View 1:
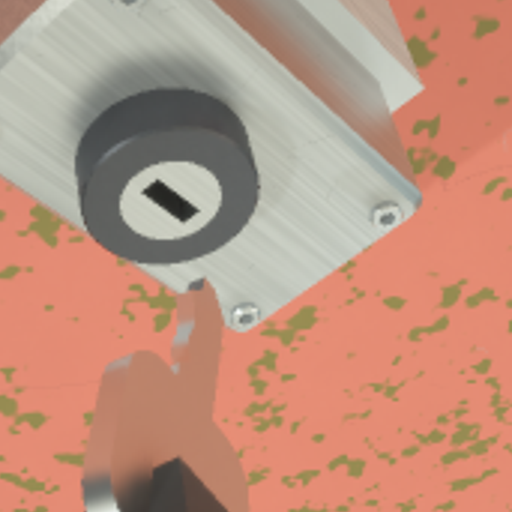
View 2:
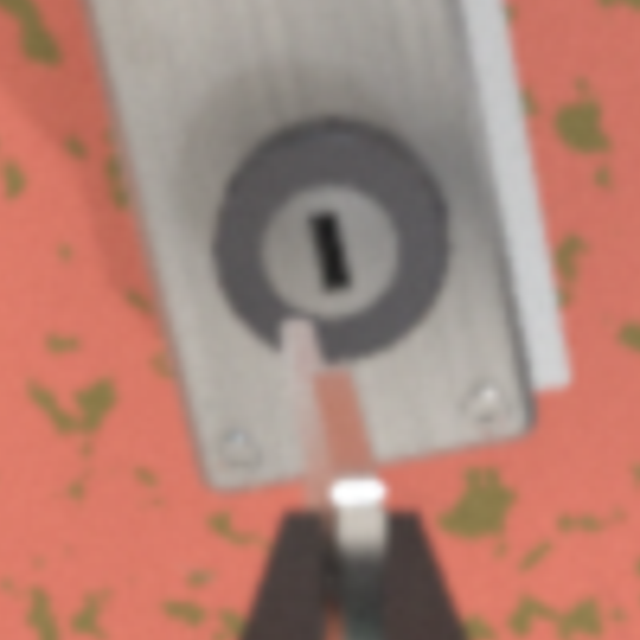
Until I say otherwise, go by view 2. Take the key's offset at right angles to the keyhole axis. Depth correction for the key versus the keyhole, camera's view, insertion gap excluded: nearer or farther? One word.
nearer
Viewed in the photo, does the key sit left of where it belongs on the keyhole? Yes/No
Yes
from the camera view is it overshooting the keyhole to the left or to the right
to the left
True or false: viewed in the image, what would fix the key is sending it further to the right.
True
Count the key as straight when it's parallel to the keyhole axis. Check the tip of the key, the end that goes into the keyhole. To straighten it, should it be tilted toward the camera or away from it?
Away from it
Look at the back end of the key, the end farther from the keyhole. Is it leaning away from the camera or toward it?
Away
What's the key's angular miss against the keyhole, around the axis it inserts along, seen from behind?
11 degrees clockwise
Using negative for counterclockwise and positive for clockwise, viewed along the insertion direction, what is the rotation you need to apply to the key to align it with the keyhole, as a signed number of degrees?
-11°
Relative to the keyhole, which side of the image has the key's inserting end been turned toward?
Left
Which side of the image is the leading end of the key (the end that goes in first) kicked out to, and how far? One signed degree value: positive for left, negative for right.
10°
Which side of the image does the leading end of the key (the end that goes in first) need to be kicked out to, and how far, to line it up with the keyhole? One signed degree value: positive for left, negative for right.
-10°
